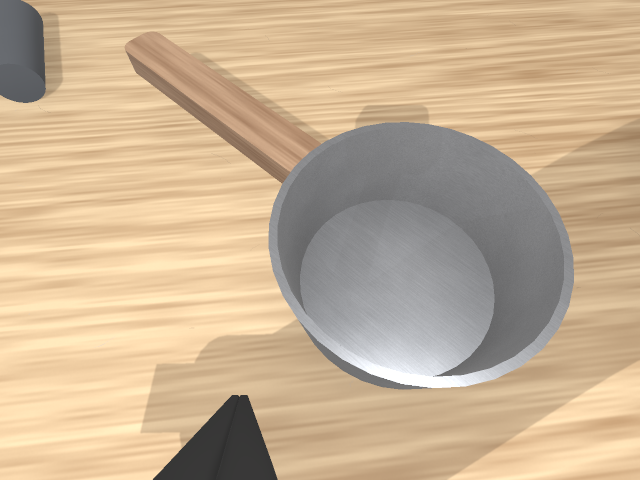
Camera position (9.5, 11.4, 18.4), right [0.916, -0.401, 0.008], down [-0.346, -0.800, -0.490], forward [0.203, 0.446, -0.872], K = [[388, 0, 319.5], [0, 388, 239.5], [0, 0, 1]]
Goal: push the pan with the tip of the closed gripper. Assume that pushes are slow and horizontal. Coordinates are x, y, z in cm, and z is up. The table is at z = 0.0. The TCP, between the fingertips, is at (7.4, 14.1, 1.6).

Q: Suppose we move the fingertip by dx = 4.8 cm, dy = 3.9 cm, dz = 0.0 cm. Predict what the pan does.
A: It slides, and turns clockwise by about 5° (seen from above).

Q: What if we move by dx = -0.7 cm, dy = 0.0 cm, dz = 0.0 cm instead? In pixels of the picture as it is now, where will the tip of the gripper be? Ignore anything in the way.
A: (223, 417)

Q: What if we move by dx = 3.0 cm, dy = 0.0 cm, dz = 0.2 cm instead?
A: (309, 377)

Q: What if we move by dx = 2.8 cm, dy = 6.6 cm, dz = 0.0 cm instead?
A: (254, 250)
